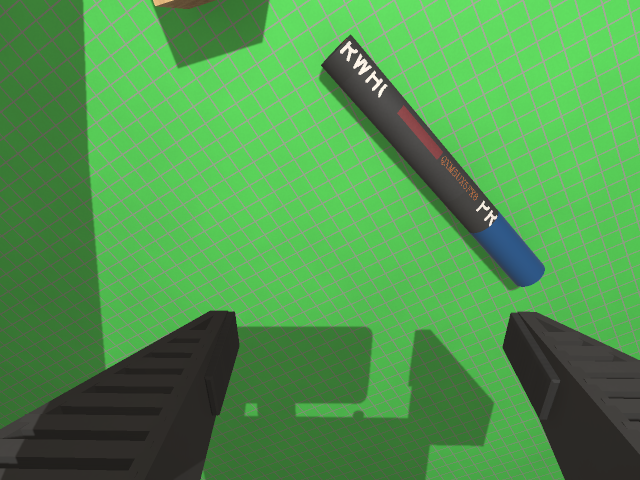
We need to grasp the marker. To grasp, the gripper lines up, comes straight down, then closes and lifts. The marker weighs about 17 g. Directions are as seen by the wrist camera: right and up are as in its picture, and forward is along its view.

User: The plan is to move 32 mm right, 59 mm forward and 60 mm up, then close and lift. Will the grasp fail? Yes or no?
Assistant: Yes

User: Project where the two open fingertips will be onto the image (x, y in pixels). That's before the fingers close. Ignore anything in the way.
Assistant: (340, 155) and (519, 153)

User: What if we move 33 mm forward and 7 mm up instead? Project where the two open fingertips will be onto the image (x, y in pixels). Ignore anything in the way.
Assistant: (255, 289) and (464, 290)

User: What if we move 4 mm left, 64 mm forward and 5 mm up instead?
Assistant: (258, 284) and (430, 284)

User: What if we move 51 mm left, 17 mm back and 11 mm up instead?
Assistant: (9, 295) and (319, 296)

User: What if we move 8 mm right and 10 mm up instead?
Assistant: (265, 292) and (534, 293)
